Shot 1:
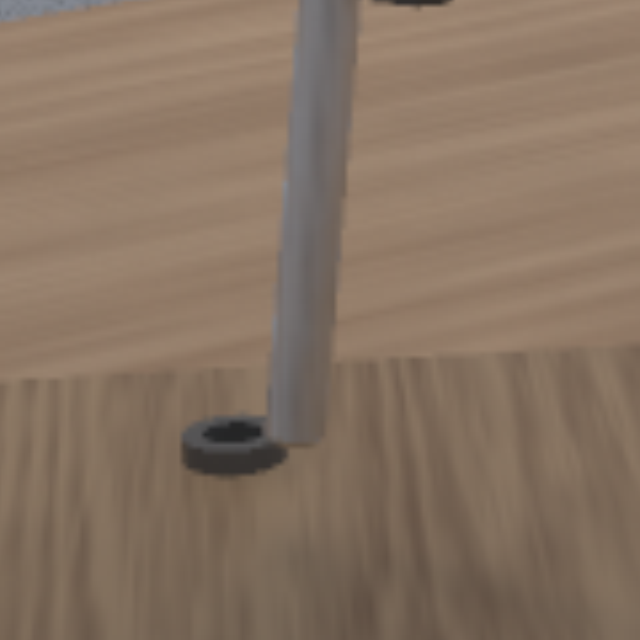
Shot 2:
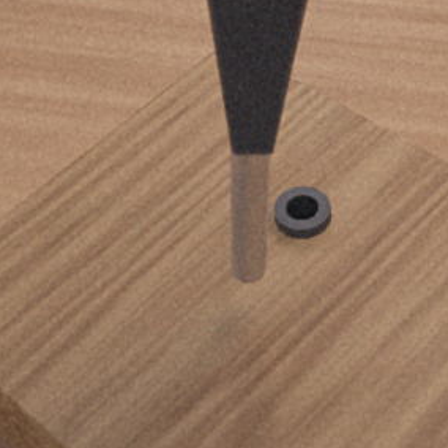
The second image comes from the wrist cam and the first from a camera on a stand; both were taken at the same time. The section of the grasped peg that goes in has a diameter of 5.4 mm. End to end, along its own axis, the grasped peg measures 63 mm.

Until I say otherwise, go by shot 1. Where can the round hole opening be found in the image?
[233, 432]
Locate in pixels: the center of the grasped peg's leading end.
[294, 441]
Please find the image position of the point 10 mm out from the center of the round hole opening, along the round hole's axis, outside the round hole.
[227, 331]
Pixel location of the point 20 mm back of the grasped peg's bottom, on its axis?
[311, 223]
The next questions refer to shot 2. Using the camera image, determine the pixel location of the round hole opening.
[302, 207]
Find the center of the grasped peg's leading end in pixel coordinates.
[248, 271]
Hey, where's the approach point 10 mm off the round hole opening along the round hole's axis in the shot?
[298, 167]
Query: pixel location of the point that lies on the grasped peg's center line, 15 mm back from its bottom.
[249, 212]
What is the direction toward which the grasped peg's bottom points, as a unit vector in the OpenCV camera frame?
[-0.01, 0.60, 0.80]
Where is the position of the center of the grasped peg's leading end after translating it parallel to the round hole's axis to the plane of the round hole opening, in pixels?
[251, 293]
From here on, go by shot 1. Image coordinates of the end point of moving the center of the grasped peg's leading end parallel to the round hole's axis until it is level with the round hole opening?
[297, 503]
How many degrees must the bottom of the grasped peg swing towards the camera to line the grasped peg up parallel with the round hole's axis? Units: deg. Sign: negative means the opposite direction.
-2
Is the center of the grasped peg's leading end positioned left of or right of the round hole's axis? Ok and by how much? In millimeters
5.5 mm right
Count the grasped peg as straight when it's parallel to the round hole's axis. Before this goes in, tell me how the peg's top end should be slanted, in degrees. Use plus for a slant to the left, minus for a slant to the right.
+7°
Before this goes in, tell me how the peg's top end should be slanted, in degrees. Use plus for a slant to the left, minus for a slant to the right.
+7°
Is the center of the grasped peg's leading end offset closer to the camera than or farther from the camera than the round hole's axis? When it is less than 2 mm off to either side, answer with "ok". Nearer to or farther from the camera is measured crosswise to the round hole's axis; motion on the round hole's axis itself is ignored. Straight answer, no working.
Closer
